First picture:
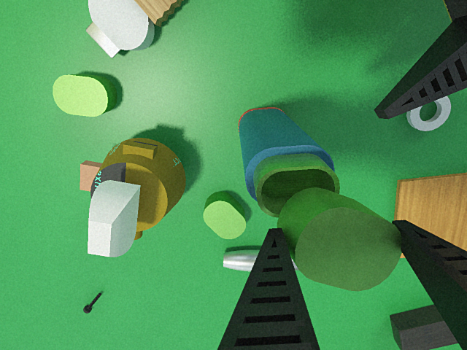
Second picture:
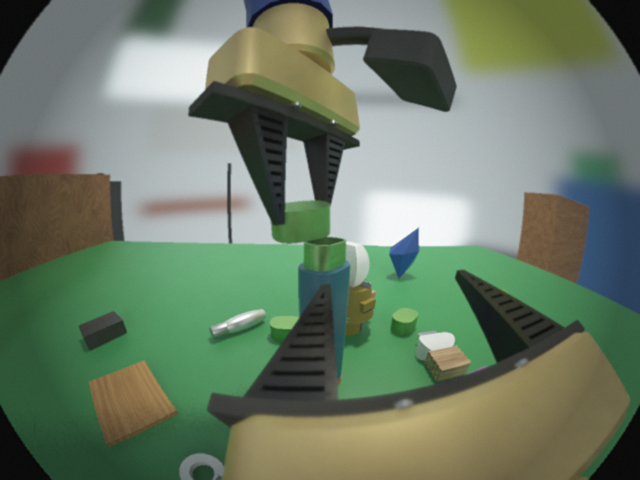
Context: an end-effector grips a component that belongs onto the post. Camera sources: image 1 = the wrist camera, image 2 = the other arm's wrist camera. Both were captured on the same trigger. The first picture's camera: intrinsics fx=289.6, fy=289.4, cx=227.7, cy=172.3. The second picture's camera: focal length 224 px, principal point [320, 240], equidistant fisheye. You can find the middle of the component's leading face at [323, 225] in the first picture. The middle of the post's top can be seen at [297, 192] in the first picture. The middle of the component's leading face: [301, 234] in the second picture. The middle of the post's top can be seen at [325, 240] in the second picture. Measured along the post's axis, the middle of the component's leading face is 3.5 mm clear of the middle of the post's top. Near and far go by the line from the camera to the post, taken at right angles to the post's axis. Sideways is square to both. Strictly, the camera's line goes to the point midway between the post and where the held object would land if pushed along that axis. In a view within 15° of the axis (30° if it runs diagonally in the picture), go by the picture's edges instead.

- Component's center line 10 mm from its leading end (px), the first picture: [337, 239]
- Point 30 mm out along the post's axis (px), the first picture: [323, 242]
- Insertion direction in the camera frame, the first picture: [0.01, -0.36, 0.93]
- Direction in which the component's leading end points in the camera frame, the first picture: [-0.15, -0.28, 0.95]
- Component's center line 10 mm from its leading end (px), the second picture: [300, 217]
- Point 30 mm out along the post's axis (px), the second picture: [327, 189]
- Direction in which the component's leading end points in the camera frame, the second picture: [0.01, 0.93, 0.36]
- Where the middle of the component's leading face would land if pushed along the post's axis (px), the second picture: [301, 240]
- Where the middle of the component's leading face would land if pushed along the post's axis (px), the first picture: [320, 220]
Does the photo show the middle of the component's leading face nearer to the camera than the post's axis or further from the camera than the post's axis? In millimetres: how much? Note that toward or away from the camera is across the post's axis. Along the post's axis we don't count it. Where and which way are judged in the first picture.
14.2 mm further
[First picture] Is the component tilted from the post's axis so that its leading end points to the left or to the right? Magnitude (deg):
10° left
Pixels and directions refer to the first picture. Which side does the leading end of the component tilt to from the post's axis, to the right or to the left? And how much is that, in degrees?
10° left
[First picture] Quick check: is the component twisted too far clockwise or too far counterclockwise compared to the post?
clockwise
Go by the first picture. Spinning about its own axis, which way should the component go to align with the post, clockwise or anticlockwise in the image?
It should go anticlockwise.
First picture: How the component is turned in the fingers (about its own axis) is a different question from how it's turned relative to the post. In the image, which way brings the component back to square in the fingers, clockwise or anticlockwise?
anticlockwise
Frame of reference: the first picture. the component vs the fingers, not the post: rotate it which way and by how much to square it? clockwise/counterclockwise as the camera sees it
counterclockwise, 26°
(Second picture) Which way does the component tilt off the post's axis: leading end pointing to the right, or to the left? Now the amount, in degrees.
2° right
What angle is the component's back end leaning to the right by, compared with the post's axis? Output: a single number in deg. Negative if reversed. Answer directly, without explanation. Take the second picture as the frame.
-2
